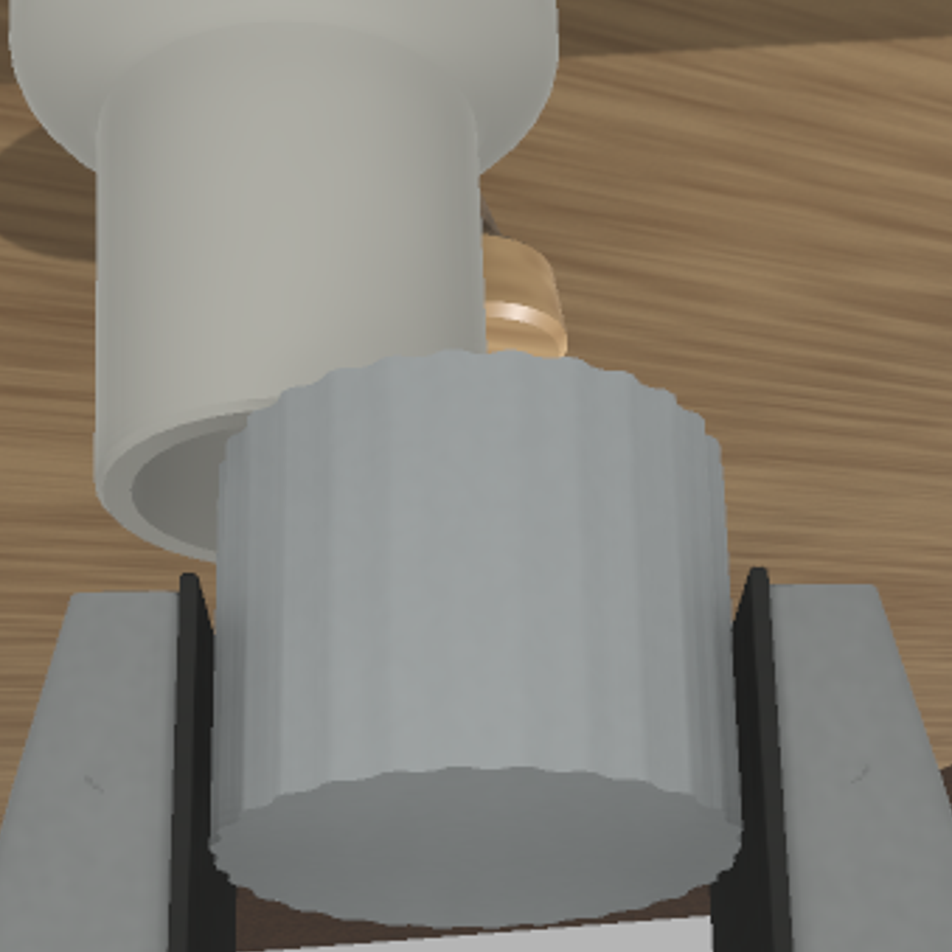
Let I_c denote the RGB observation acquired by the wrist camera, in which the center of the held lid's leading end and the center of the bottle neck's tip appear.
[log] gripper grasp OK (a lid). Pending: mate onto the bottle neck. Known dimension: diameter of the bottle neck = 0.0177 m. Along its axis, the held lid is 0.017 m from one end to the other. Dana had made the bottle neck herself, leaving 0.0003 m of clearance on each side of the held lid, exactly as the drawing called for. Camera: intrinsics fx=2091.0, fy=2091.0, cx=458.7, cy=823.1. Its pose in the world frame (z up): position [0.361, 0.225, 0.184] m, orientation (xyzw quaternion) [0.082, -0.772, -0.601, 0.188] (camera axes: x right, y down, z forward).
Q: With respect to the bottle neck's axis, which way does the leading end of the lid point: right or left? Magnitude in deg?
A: Right, 1 deg
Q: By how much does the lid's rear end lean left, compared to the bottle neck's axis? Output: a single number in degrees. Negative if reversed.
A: 1
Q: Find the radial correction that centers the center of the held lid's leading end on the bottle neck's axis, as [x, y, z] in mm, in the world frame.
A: [6.3, 5.1, -1.1]
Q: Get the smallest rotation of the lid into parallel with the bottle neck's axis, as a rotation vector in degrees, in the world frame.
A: [-2, -2, 0]
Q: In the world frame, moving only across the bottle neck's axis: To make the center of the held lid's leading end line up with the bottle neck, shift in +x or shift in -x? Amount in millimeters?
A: +x, 6.3 mm
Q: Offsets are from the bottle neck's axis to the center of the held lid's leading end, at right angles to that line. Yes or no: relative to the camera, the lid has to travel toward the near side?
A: No
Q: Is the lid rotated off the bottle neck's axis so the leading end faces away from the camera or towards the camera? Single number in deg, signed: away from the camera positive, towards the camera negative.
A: 3
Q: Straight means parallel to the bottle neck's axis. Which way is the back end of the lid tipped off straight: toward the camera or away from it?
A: The back end is tipped toward the camera.
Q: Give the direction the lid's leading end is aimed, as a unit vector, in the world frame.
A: [-0.20, 0.04, -0.98]
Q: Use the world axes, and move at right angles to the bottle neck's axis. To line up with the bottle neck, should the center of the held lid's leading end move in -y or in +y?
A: +y
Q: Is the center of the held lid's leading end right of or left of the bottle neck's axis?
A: Right
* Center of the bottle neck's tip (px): [295, 496]
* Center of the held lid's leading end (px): [470, 481]
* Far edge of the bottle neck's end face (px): [305, 572]
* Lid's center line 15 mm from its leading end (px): [476, 808]
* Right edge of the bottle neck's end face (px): [492, 491]
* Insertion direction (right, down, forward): [-0.04, -0.96, 0.27]
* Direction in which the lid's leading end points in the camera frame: [-0.01, -0.95, 0.32]
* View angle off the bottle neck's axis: 65 deg
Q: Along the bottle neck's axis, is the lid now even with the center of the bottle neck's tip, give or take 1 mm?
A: Yes
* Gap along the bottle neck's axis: 0.8 mm
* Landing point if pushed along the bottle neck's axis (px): [470, 465]
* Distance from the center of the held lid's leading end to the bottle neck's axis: 8.2 mm
